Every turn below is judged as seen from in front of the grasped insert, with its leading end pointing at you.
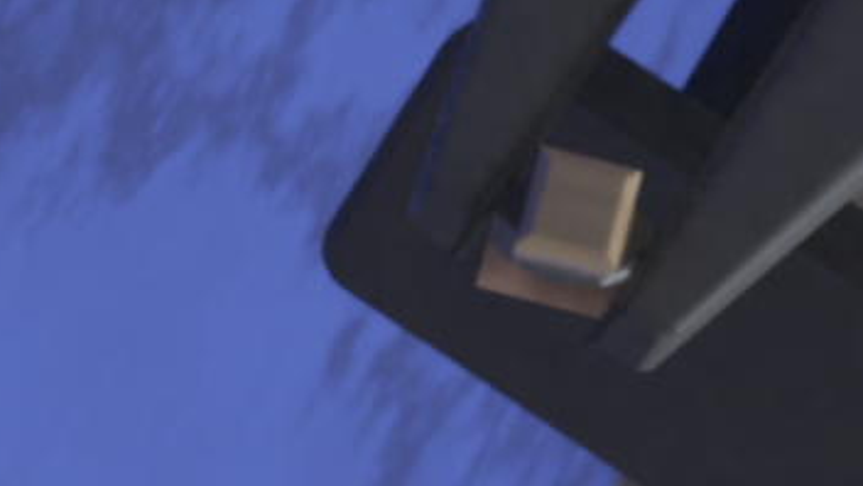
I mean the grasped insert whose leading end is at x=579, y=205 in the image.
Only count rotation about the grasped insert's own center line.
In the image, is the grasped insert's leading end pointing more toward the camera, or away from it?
Toward
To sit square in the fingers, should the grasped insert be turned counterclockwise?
No
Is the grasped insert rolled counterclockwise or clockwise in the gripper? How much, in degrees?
19 degrees counterclockwise
